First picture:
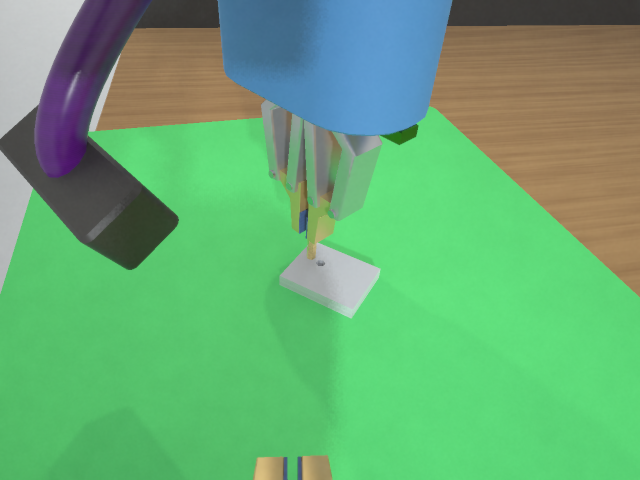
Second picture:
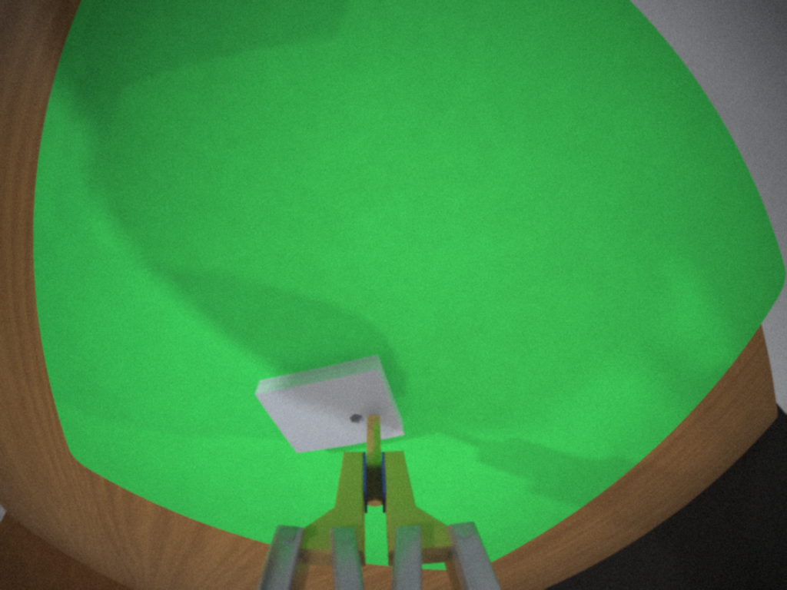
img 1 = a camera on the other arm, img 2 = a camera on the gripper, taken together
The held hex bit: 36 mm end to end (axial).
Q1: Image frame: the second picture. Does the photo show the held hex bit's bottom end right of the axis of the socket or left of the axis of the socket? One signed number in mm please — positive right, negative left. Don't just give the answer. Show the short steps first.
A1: Tip at (373, 418), socket at (356, 418)
Gap along the axis ≈ 1.7 mm
Pushed straight in, it lands at (373, 415)
Its miss has a component of 16.6 px right
Scale that way ≈ 2.61 px/mm
Offset = 16.6 / 2.61 = 6.4 mm
Final answer: +6.4
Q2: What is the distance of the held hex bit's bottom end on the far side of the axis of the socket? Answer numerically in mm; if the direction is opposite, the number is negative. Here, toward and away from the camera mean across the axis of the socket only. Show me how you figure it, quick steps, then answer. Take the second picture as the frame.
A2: The second picture: tip at (373, 418), socket at (356, 418)
The first picture: tip at (310, 257), socket at (320, 263)
Let g be the gap along the axis, d the offset away from the second picture's camera, and s the offset to the right in the second picture
s ≈ 6.4 mm
In the second picture it looks -0.4 mm out along the axis: 0.75 g + 0.66 d - 0.02 s = -0.4
In the first picture it looks -6.2 mm across the axis (right is positive): 0.7 d - 0.71 s = -6.2
Solving: g = 1.7 mm, d = -2.4 mm
Final answer: -2.4
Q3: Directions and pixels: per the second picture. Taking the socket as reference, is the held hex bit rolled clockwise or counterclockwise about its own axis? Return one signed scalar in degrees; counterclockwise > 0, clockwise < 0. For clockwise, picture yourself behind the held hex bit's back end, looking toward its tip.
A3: -16
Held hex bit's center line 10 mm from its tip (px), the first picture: (311, 245)
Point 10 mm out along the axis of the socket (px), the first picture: (321, 251)
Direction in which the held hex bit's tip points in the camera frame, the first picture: [-0.07, 0.76, 0.65]
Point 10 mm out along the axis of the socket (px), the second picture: (356, 438)
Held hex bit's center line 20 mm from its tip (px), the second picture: (374, 461)
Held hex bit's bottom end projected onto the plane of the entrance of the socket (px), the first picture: (310, 259)
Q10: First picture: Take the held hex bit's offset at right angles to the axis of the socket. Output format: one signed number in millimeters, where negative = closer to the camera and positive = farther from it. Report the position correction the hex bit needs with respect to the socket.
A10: -2.9
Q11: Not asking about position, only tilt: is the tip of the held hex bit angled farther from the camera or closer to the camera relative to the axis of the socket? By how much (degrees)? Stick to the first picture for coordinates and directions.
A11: 1 degree closer
